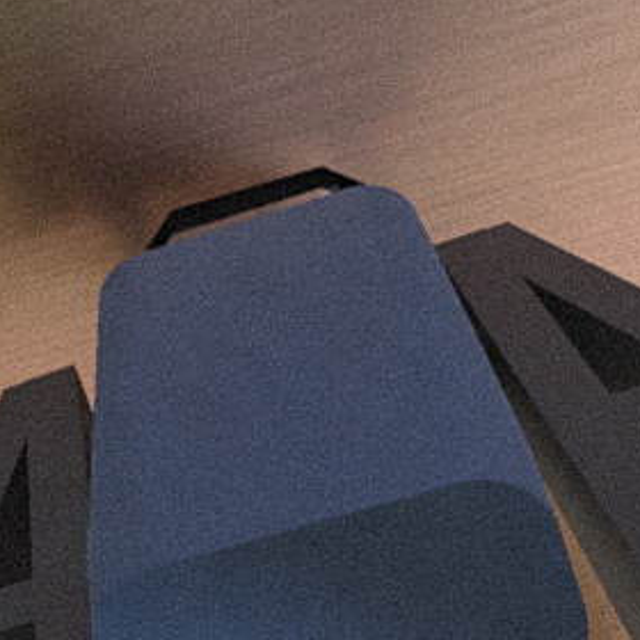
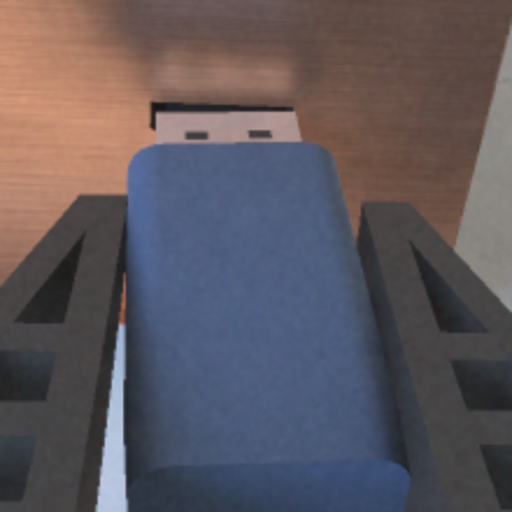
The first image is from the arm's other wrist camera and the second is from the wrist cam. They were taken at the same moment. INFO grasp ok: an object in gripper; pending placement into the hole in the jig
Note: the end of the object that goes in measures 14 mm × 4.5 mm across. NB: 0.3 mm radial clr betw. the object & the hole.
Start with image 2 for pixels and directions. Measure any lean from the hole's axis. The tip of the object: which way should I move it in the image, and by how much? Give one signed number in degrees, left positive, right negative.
-2°
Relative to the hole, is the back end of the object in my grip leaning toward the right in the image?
Yes
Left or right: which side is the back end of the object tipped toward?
Right
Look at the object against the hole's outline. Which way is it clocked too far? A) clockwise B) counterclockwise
B
